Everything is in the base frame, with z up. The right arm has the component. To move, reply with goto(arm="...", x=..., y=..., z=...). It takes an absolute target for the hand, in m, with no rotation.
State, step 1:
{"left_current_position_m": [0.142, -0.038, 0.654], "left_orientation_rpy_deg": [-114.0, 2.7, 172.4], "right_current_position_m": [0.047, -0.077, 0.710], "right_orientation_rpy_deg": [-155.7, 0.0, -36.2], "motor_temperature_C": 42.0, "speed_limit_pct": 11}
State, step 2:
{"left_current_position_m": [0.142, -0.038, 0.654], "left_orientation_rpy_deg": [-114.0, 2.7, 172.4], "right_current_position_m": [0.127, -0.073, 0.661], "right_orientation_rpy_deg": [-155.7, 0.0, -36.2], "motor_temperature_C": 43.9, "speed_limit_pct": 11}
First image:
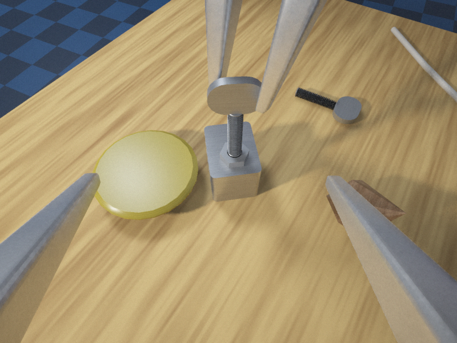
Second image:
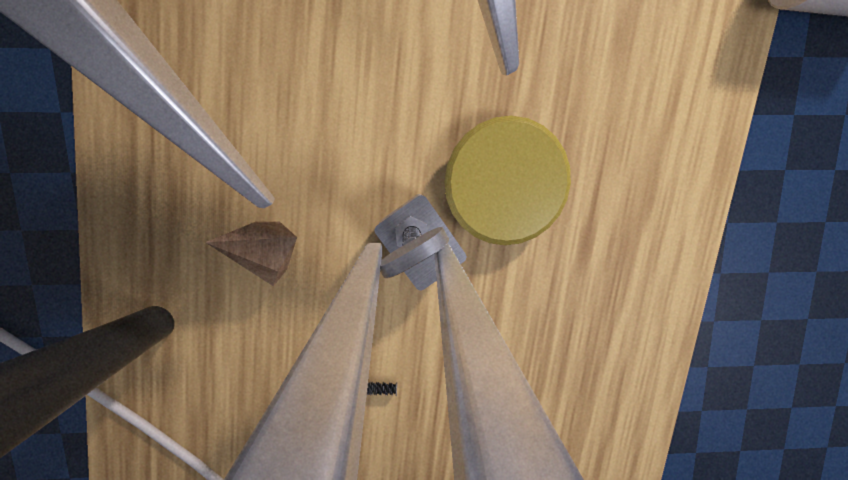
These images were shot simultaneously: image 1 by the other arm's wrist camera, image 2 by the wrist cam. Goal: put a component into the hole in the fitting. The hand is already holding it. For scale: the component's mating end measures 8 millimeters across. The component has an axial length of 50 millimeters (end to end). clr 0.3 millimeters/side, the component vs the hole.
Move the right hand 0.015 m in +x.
goto(arm="right", x=0.142, y=-0.073, z=0.661)
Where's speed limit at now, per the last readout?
11%
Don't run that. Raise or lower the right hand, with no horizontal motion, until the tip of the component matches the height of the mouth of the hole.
goto(arm="right", x=0.127, y=-0.073, z=0.661)
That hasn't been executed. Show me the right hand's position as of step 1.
[0.047, -0.077, 0.710]
